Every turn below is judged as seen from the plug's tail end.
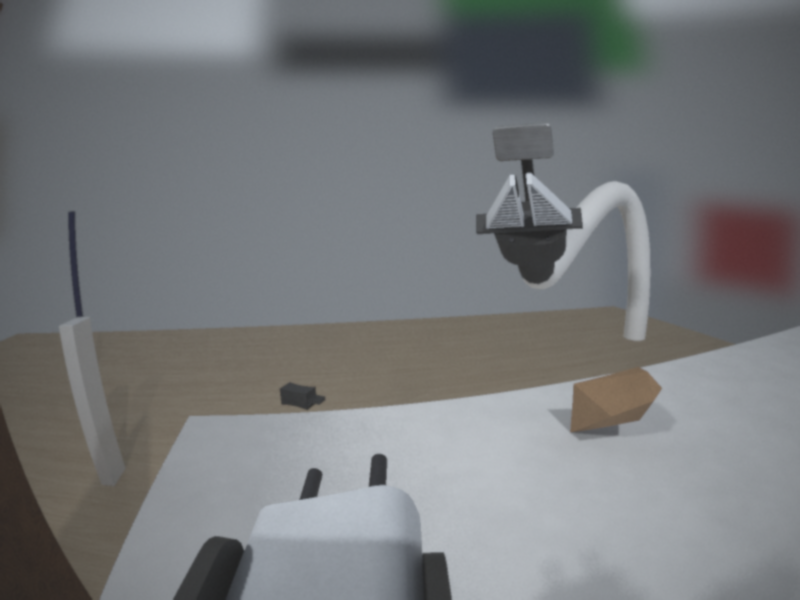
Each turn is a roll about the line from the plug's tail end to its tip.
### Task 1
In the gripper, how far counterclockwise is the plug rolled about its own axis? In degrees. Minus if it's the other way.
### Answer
+18

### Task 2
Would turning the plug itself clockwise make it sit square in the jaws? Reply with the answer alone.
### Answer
Yes
